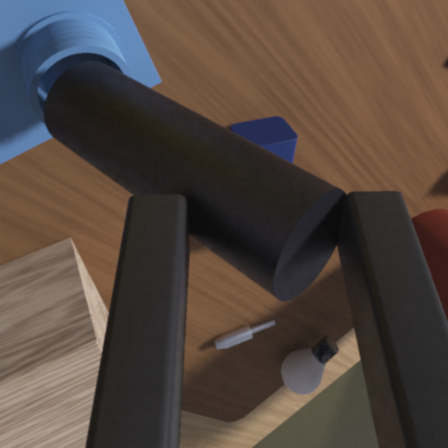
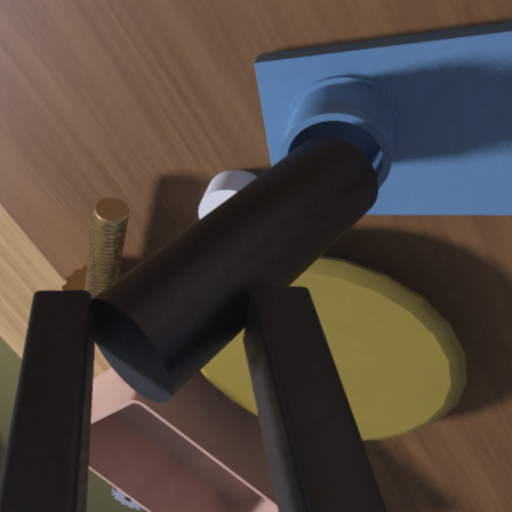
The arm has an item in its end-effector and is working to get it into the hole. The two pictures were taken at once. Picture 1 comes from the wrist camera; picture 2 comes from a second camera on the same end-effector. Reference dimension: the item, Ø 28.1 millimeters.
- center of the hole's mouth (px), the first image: (83, 91)
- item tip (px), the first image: (83, 103)
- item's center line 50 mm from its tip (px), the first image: (195, 172)
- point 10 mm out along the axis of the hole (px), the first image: (89, 108)
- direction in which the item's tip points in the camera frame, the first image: [-0.73, -0.37, 0.57]
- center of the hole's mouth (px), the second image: (333, 160)
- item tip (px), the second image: (333, 178)
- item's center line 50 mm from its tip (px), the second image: (231, 263)
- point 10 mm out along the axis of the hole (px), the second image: (329, 178)
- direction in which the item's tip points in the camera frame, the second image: [0.72, -0.48, 0.51]
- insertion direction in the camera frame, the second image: [0.37, -0.60, 0.71]
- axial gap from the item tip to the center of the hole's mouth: 8.1 mm
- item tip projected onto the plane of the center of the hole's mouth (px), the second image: (336, 163)
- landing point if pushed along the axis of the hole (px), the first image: (79, 90)
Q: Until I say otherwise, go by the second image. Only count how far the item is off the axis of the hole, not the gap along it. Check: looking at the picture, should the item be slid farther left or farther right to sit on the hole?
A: Farther left
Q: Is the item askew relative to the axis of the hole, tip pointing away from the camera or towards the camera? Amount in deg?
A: towards, 1 degree
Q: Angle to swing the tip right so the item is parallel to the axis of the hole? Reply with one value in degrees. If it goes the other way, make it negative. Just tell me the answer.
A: -24
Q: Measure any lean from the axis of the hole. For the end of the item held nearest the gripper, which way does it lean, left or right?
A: left
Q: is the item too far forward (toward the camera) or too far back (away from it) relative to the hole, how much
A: too far back, 0.9 mm
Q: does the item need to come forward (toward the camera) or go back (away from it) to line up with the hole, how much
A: forward, 0.9 mm
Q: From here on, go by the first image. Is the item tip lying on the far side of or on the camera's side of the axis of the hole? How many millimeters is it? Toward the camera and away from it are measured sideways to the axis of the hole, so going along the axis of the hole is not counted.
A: camera's side, 1.0 mm
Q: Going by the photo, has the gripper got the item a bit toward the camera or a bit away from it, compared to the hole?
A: A bit toward the camera, 1.0 mm.
